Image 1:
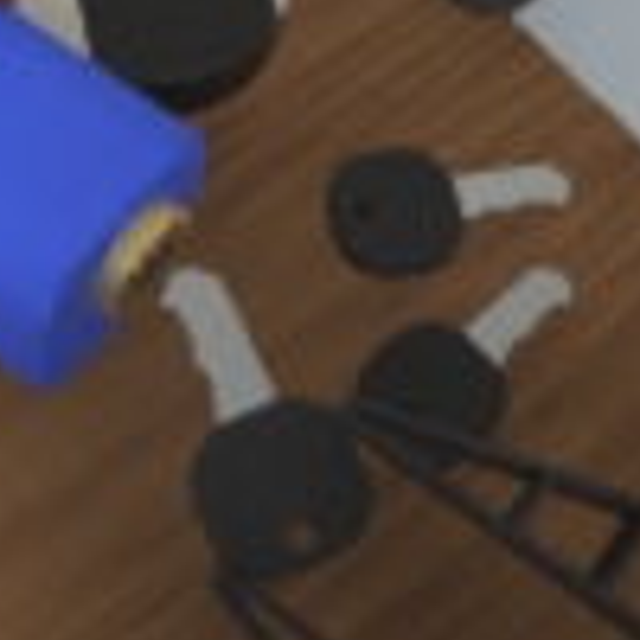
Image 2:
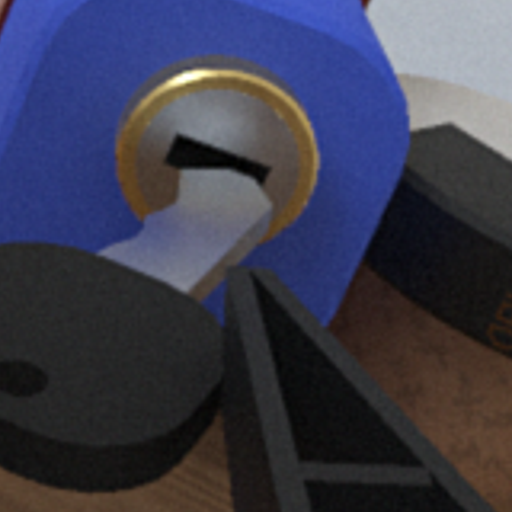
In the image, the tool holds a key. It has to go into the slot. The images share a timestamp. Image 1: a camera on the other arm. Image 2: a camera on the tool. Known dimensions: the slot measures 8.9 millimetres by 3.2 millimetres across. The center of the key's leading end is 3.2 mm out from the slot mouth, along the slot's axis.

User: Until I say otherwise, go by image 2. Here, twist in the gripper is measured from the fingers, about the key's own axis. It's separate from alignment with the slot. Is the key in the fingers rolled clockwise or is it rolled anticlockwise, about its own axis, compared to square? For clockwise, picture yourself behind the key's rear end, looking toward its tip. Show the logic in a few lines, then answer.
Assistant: Across its tip, its midline runs from (224, 182) to (251, 192)
Square in the fingers, that would run from (224, 184) to (251, 191)
So it's rolled about 7° clockwise
Answer: clockwise
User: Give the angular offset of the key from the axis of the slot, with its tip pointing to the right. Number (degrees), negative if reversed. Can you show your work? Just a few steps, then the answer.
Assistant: Tip at (237, 187)
30 mm back along its center line: (69, 349)
If it were straight, that would be at (279, 386)
The difference has a component of 201.3 px to the left
At about 14.42 px/mm, that's 201.3 / 14.42 = 14.0 mm
Its rear end leans asin(14.0 / 30) = 28° that way, so its tip points to the right
Answer: 28
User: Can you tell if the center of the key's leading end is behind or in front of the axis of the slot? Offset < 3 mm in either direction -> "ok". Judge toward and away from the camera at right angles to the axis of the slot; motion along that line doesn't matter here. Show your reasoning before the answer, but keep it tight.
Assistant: Image 2: tip at (237, 187), slot at (217, 165)
Image 1: tip at (180, 273), slot at (153, 267)
Let g be the gap along the axis, d the offset away from image 2's camera, and s the offset to the right in image 2
s ≈ 1.4 mm
In image 2 it looks 2.1 mm out along the axis: 0.43 g + 0.9 d - 0.01 s = 2.1
In image 1 it looks 3.3 mm out along the axis: 0.97 g + 0.22 d - 0.03 s = 3.3
Solving: g = 3.3 mm, d = 0.8 mm
Answer: ok
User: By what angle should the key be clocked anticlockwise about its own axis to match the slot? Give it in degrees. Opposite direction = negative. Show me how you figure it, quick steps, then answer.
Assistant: Across its tip, its midline runs from (224, 182) to (251, 192)
Matched to the slot, that would run from (225, 179) to (250, 195)
So it's rolled about 13° anticlockwise
Answer: -13
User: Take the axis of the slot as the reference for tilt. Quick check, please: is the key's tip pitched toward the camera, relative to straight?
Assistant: No
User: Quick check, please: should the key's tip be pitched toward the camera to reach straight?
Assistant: Yes
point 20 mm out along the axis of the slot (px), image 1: (277, 356)
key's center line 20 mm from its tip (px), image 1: (245, 411)
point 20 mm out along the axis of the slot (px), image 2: (238, 280)
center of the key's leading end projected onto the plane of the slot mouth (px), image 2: (234, 171)
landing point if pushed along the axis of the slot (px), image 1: (161, 258)
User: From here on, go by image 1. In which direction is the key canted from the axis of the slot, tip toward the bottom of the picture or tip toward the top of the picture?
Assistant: up
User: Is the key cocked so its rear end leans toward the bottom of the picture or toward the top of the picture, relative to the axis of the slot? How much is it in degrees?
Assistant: 28 degrees down
